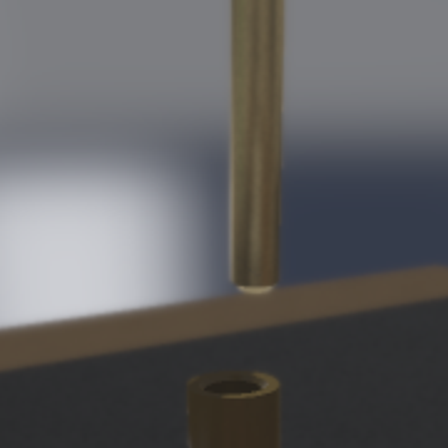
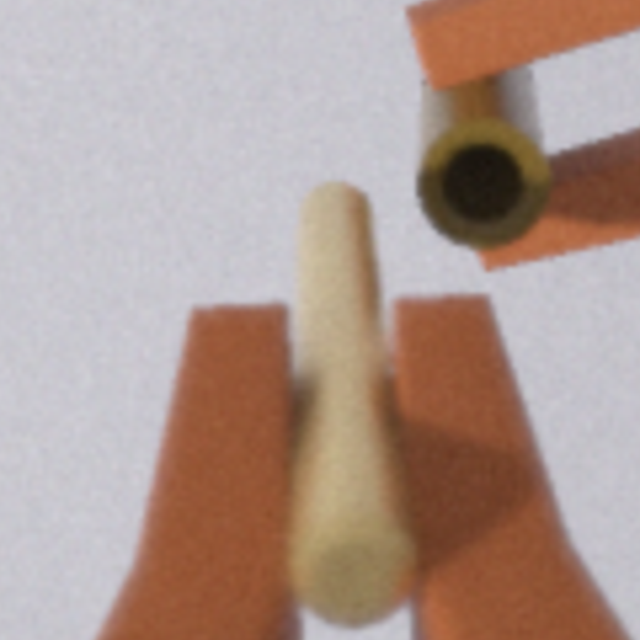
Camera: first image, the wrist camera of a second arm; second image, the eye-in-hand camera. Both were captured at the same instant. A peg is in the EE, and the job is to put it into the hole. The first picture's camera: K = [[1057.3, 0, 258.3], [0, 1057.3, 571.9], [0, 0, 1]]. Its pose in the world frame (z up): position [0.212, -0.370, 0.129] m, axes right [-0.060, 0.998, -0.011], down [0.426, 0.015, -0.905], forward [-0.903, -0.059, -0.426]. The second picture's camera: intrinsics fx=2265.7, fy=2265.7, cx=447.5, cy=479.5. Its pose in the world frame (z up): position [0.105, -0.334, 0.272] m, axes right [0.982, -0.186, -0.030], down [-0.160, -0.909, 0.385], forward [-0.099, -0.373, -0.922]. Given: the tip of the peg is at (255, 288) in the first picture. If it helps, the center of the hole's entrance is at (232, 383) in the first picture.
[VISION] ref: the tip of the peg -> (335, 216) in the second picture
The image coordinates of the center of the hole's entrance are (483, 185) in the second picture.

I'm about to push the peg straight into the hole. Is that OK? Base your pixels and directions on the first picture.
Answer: Not yet. Swing the peg's back end 4 degrees away from the camera, pivoting on its tip. Shift the peg 2.7 mm left and 11.0 mm toward the camera. Then slide it straight in.
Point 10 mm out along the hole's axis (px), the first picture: (231, 295)
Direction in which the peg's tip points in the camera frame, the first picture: [-0.01, 0.86, 0.51]
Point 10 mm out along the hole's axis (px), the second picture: (485, 219)
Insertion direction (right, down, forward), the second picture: [0.00, -0.37, 0.93]
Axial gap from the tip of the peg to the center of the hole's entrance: 8.4 mm
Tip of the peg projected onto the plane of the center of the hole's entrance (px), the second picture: (340, 187)
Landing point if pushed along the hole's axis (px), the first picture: (255, 357)
